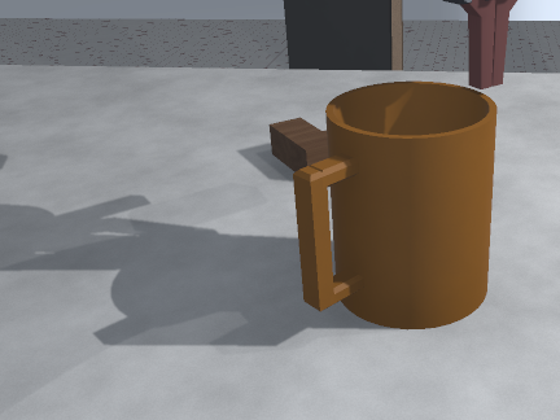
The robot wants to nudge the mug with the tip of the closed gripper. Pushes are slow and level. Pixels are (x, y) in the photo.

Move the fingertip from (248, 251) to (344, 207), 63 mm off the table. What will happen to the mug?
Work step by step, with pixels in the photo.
In the photo, it goes mostly right.
The center of mass is at (403, 216). Projected to the push's height, it's at (402, 182).
The push's line passes through the center of mass.
Pushing right, through the center of mass, slides it with almost no turn.
Answer: It slides along with almost no turn.
